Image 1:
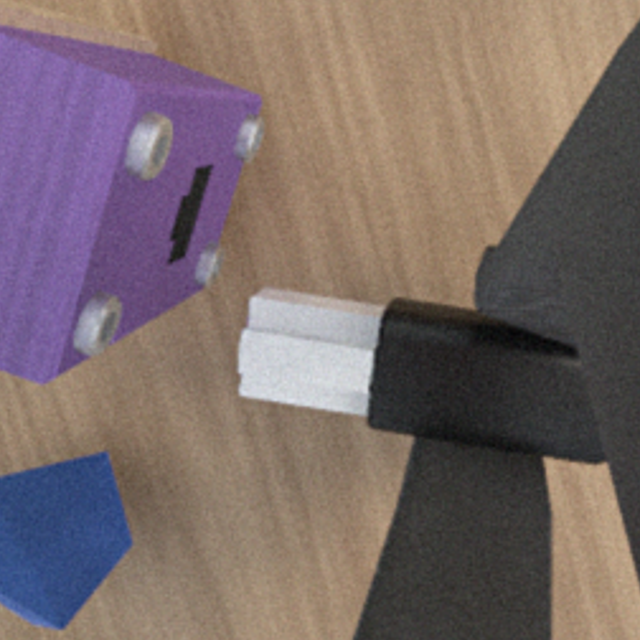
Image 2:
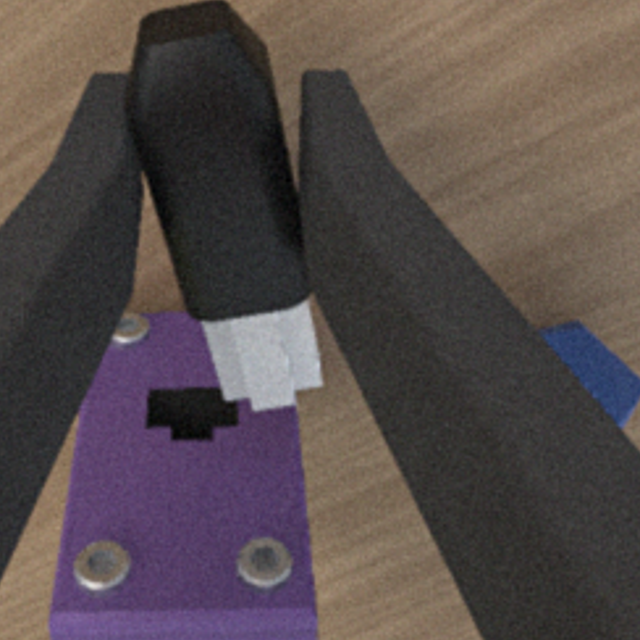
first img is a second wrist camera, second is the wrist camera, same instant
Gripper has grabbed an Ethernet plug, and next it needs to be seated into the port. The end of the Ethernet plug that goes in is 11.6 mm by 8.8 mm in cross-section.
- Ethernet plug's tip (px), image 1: [251, 340]
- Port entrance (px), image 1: [190, 214]
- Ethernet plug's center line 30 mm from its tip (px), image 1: [506, 381]
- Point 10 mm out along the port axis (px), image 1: [269, 243]
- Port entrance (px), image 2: [192, 407]
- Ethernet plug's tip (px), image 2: [272, 374]
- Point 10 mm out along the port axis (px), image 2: [190, 351]
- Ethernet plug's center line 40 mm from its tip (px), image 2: [200, 89]
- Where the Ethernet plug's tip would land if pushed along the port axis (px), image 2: [270, 447]
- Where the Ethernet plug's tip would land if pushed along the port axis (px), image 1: [147, 302]

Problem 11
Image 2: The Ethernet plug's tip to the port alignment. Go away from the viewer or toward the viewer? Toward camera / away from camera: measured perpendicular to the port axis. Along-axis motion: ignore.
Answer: Away

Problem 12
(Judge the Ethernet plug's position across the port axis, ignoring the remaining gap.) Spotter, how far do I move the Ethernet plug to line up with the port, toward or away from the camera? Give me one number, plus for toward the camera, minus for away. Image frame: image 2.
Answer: -6.9 mm

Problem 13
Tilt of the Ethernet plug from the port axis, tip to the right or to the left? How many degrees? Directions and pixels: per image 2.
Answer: Right, 11 degrees

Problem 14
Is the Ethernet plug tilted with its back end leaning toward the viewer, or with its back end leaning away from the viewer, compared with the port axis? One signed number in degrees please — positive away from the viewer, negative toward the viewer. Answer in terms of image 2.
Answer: -1
